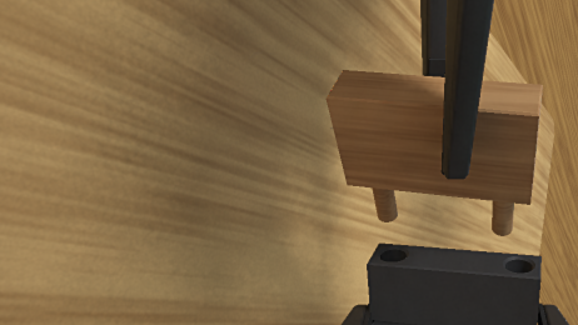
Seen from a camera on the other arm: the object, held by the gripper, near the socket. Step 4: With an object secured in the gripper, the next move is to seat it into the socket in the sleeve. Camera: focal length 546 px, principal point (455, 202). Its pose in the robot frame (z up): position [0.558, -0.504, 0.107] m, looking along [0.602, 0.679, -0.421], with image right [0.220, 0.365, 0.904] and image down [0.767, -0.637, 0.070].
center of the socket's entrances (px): (455, 259)
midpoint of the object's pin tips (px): (444, 223)
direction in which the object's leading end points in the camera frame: [0.03, 0.69, 0.72]
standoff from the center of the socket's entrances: 2.2 mm
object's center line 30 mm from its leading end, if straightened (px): (443, 105)
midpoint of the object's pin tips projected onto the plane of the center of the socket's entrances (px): (444, 230)
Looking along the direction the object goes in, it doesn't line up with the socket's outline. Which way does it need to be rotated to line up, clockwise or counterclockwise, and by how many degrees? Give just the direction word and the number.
counterclockwise 2
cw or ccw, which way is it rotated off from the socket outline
cw
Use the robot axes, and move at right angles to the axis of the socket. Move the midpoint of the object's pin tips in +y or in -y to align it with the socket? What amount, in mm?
-y, 11.3 mm
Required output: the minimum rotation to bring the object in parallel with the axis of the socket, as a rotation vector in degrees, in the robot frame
[-4, -6, -20]
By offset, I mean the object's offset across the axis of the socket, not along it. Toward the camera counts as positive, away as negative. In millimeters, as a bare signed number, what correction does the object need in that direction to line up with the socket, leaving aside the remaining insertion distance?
13.9
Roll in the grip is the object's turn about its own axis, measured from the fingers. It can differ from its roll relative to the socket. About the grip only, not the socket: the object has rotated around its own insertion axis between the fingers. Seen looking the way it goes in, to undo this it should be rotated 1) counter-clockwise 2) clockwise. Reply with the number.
1
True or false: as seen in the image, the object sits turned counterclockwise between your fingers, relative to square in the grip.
False
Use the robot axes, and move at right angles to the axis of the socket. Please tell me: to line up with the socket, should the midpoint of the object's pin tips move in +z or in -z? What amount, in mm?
+z, 8.2 mm
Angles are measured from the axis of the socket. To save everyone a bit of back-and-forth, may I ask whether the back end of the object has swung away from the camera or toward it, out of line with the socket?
Toward
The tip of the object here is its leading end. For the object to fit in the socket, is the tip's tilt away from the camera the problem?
Yes
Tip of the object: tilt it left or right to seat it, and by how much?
Left by 2°
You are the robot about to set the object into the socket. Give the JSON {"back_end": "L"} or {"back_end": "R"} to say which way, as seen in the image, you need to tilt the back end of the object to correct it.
{"back_end": "R"}
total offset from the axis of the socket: 14.2 mm
